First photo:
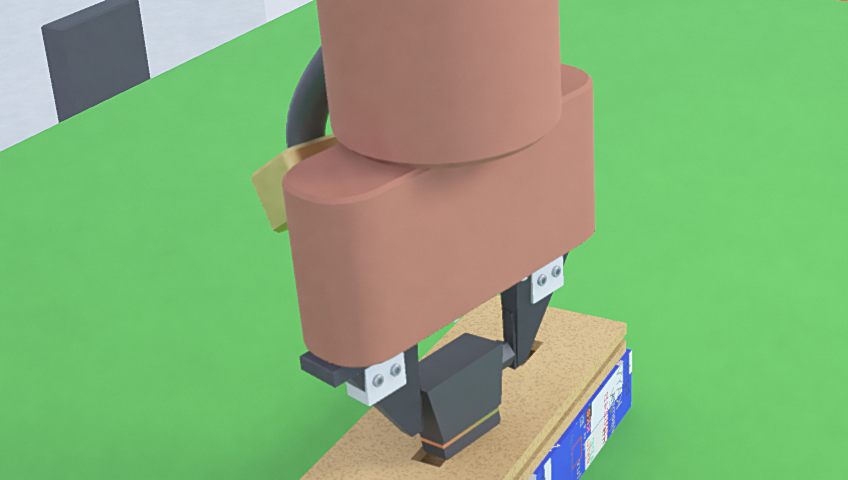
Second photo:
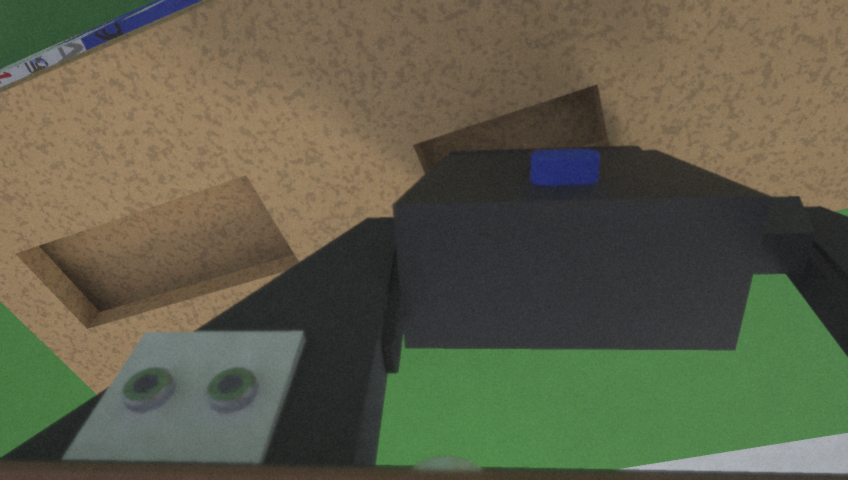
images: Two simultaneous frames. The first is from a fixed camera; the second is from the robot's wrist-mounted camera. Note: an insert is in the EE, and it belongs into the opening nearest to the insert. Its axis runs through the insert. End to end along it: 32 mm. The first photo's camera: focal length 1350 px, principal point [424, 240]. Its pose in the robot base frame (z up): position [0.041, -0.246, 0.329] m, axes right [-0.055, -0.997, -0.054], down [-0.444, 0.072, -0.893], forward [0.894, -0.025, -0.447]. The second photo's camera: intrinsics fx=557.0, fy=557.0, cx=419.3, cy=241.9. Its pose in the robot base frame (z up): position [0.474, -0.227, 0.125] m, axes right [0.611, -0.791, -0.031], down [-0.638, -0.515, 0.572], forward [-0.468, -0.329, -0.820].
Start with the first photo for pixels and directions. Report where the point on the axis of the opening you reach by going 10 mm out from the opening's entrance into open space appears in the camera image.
[443, 418]

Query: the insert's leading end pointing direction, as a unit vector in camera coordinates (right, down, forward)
[0.19, 0.91, 0.37]

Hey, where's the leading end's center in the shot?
[463, 437]

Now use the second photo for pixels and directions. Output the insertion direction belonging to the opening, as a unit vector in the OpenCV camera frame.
[0.03, -0.57, 0.82]

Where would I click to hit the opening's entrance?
[511, 149]

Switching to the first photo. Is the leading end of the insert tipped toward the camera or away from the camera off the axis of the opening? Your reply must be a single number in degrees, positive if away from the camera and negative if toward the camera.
-4

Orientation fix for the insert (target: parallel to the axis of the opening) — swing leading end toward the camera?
No

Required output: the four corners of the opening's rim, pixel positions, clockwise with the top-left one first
[448, 416], [477, 424], [439, 467], [410, 459]

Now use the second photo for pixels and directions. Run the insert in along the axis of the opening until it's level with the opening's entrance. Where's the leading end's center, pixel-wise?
[538, 176]

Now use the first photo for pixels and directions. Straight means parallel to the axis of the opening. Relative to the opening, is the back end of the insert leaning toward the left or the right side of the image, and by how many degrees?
Toward the left side, 8 degrees

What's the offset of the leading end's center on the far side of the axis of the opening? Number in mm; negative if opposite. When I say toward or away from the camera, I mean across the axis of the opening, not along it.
-0.6

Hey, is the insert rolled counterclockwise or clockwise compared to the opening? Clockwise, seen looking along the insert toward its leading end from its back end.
Clockwise

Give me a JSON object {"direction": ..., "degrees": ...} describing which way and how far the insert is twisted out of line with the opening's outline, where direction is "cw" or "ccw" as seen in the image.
{"direction": "cw", "degrees": 16}

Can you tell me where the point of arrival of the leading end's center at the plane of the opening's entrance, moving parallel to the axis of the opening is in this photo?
[463, 441]

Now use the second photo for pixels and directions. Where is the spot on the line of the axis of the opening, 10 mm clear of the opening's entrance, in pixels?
[519, 178]

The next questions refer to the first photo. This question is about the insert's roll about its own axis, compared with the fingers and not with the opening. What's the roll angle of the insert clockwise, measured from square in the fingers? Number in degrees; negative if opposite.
0

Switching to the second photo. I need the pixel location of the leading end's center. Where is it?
[540, 181]

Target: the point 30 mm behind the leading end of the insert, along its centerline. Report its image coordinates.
[567, 271]

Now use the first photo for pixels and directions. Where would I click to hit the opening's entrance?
[444, 441]

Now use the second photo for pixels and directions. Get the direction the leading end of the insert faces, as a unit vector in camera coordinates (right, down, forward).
[0.09, -0.44, 0.89]
